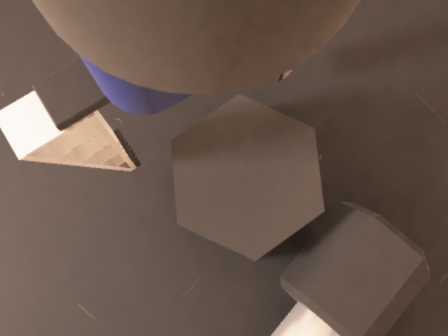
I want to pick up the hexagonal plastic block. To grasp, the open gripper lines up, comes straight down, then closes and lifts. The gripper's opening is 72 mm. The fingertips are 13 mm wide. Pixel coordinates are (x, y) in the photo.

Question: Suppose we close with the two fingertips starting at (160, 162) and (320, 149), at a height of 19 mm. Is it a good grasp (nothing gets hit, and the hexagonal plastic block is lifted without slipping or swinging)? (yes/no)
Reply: yes
